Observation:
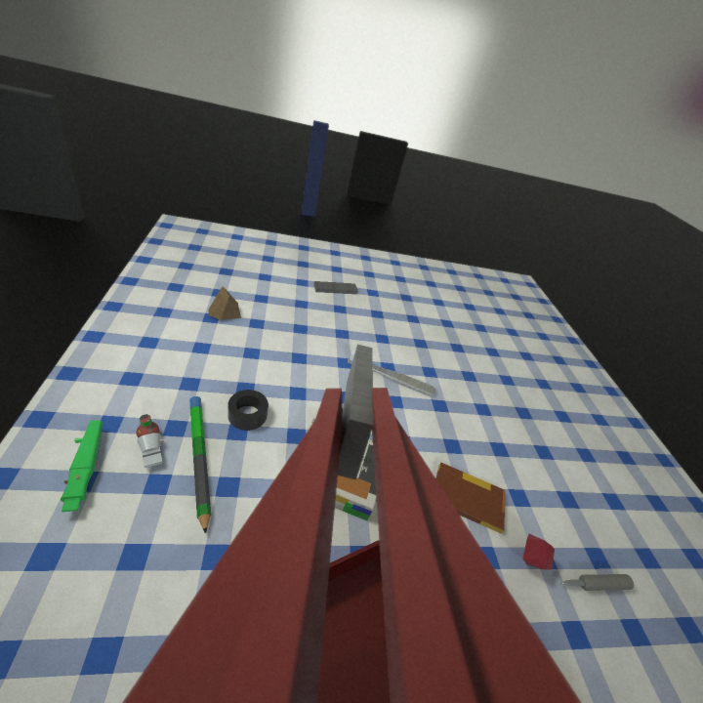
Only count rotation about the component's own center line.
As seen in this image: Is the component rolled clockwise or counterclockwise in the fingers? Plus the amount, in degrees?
clockwise, 15°
